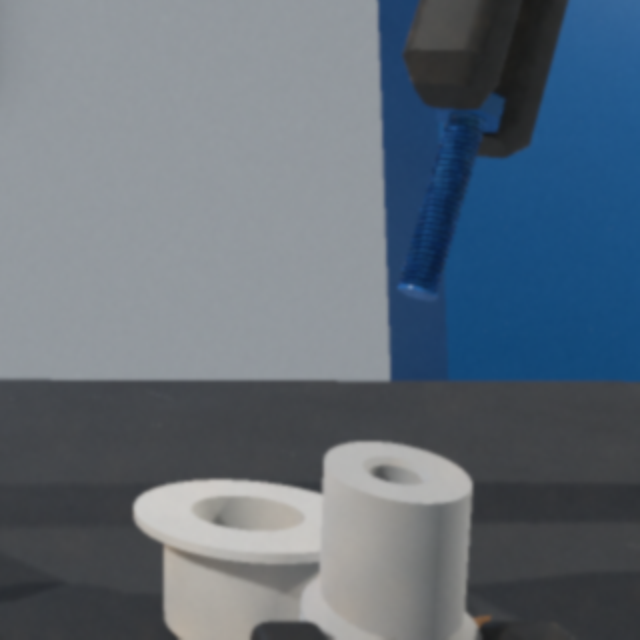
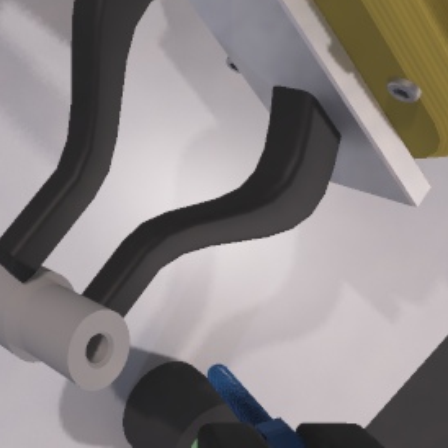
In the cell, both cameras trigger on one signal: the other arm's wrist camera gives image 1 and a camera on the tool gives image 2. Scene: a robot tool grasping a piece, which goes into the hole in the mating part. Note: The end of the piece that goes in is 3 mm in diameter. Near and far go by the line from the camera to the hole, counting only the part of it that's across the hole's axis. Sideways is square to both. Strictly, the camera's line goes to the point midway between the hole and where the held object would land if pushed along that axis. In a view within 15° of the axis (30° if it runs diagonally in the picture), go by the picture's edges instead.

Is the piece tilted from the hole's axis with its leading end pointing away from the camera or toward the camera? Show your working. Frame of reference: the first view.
If it were straight, the piece would be seen about 77° from end-on
It's seen about 104° from end-on
Its rear end leans 104 - 77 = 27° away from the camera, so its leading end points toward the camera
Answer: toward
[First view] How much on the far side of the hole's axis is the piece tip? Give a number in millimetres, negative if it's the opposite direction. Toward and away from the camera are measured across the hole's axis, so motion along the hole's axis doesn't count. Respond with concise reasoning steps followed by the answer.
The first view: leading end at [416, 294], hole at [395, 470]
The second view: leading end at [218, 374], hole at [99, 350]
Let g be the gap along the axis, d the offset away from the first view's camera, and s the offset to the right in the first view
s ≈ 0.9 mm
In the first view it looks 13.7 mm out along the axis: 0.92 g + 0.4 d = 13.7
In the second view it looks -4.7 mm across the axis (down is positive): 0.81 d - 0.58 s = -4.7
Solving: g = 17.1 mm, d = -5.2 mm
Answer: -5.2
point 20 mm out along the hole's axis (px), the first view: [407, 246]
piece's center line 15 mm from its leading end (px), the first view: [464, 127]
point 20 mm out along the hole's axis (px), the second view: [211, 414]
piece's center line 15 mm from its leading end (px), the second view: [271, 437]
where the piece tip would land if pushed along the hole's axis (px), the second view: [123, 326]
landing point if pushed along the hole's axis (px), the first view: [406, 498]
